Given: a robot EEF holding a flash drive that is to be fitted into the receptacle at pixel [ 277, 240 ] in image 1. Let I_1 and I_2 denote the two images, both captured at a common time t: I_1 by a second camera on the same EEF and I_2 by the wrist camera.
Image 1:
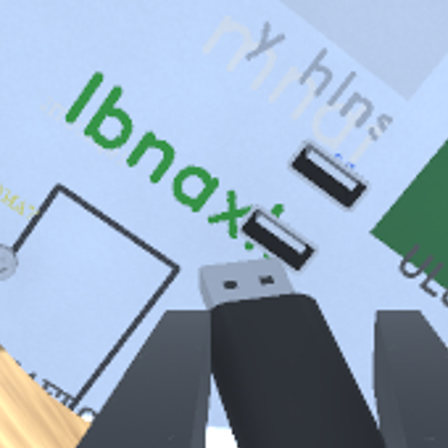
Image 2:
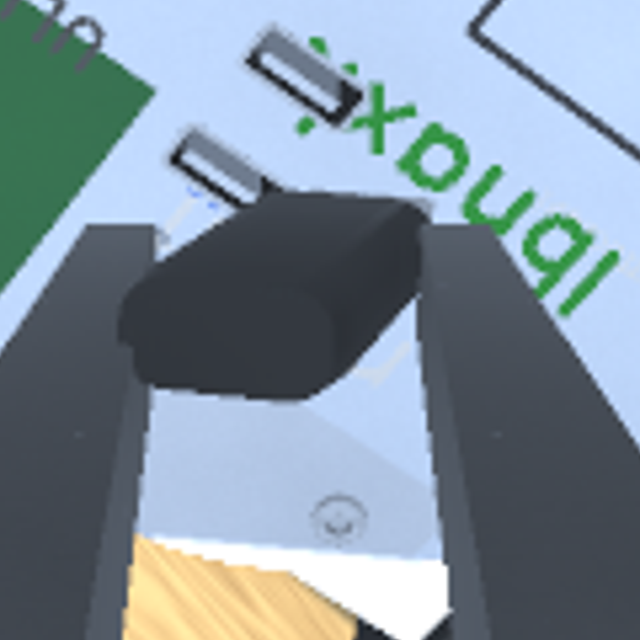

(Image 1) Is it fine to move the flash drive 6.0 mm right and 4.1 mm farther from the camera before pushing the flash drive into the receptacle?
No. Swing the flash drive's tail end 15° left and 13° closer to the camera, pivoting on its leading end. Roll it 37° clockwise, as seen from its tail end. Then make that move, and slide it straight in.
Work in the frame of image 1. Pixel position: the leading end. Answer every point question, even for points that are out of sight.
(238, 273)
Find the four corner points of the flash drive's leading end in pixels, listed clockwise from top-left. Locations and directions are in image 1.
(198, 265), (278, 255), (277, 280), (199, 290)
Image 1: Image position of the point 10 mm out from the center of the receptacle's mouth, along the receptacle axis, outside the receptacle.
(278, 261)
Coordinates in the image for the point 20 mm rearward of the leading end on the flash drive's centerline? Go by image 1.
(273, 357)
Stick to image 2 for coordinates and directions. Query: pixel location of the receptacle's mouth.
(304, 78)
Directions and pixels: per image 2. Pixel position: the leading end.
(369, 217)
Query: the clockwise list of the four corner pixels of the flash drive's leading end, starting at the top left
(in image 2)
(308, 188), (434, 198), (432, 246), (306, 235)
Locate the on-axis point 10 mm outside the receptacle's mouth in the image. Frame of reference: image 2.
(305, 113)
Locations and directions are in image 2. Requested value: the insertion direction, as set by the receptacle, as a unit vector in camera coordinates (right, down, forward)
[0.00, -0.39, 0.92]
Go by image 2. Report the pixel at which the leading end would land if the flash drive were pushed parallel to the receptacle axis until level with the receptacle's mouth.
(360, 116)
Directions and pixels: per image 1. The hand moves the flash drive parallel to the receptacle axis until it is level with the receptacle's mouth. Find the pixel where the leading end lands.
(243, 215)
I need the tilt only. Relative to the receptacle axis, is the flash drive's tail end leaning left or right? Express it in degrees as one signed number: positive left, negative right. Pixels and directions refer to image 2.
14
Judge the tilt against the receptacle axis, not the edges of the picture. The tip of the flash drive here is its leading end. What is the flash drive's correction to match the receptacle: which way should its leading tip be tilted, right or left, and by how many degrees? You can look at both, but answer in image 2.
Left, 14 degrees
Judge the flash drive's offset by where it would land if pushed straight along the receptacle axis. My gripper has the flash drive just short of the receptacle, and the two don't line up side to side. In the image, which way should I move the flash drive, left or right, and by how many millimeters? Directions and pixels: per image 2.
Left, 5.6 mm
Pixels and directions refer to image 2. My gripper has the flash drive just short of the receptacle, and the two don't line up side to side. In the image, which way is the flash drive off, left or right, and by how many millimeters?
Right, 5.6 mm
